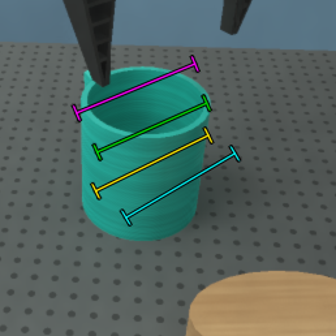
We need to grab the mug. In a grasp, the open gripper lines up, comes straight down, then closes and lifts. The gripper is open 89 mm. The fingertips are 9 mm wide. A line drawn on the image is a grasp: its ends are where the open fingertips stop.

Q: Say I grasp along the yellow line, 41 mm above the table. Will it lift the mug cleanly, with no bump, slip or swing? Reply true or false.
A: true
